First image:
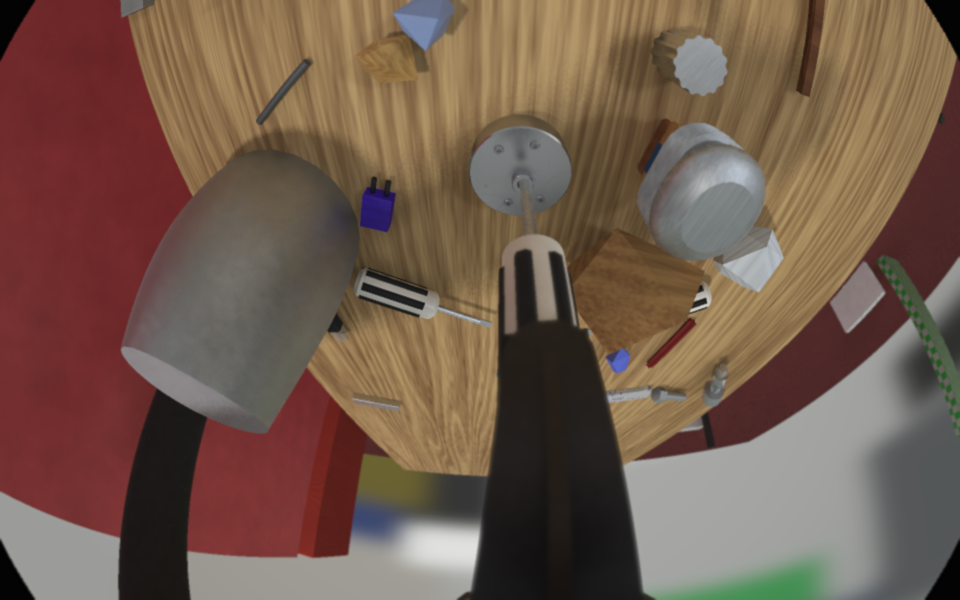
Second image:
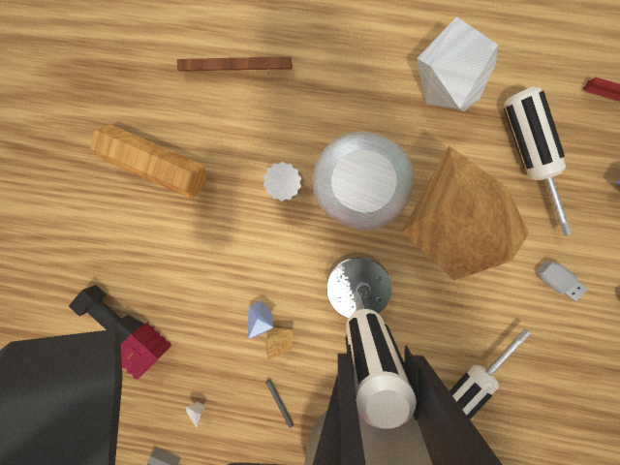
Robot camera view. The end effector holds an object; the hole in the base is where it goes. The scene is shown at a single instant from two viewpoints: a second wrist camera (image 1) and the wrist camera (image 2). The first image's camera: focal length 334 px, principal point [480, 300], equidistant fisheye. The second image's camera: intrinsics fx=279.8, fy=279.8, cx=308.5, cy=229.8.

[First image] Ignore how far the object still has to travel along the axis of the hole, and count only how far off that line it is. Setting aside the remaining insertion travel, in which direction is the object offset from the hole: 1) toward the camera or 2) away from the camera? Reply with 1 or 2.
1
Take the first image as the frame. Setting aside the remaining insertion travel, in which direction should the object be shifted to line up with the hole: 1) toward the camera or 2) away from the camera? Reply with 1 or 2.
2
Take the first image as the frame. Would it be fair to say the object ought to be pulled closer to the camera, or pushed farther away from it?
pushed
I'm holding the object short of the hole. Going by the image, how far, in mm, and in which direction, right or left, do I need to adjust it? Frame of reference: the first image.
0.8 mm, left
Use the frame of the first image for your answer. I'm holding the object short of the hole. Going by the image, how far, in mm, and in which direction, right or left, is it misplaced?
0.8 mm, right
